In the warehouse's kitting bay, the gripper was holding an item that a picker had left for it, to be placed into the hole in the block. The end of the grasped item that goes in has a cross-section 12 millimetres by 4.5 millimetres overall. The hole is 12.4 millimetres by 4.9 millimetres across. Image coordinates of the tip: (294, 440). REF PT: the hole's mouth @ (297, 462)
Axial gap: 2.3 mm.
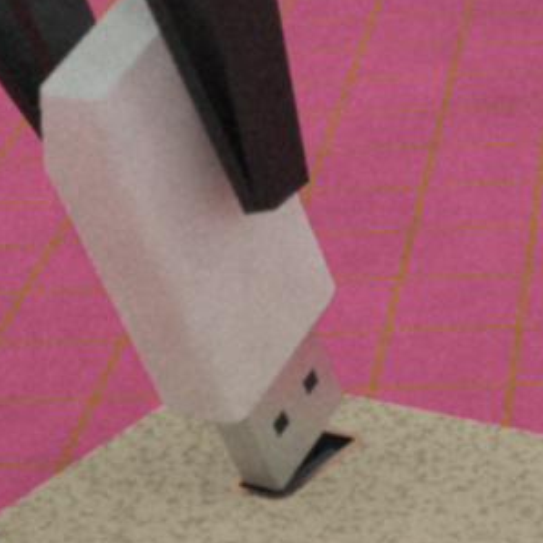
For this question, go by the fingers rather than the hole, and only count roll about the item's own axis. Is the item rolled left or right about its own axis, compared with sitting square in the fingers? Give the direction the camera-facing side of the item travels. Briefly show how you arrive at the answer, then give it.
Across its tip, its midline runs from (261, 488) to (327, 394)
Square in the fingers, that would run from (267, 489) to (321, 393)
So it's rolled about 6° left
Answer: left
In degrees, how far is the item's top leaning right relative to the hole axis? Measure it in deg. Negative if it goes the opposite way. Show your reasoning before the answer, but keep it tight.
Tip at (294, 440)
30 mm back along its center line: (184, 198)
If it were straight, that would be at (258, 132)
The difference has a component of 80.0 px left
At about 11.89 px/mm, that's 80.0 / 11.89 = 6.7 mm
Its top leans asin(6.7 / 30) = 13° that way, so its tip points right
Answer: -13
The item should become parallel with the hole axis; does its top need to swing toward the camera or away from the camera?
away
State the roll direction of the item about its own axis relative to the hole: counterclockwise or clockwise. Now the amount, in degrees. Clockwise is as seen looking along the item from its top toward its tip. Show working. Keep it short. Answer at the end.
Across its tip, its midline runs from (261, 488) to (327, 394)
Matched to the hole, that would run from (261, 488) to (327, 394)
So it's rolled about 0°
Answer: 0°
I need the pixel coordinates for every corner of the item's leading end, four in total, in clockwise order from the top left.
(307, 390), (347, 398), (282, 493), (241, 483)
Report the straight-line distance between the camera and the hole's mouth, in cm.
22.5 cm
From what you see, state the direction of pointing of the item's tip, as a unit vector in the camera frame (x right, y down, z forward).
[0.22, 0.69, 0.69]
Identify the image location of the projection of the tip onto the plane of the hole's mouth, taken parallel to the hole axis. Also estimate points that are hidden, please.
(297, 462)
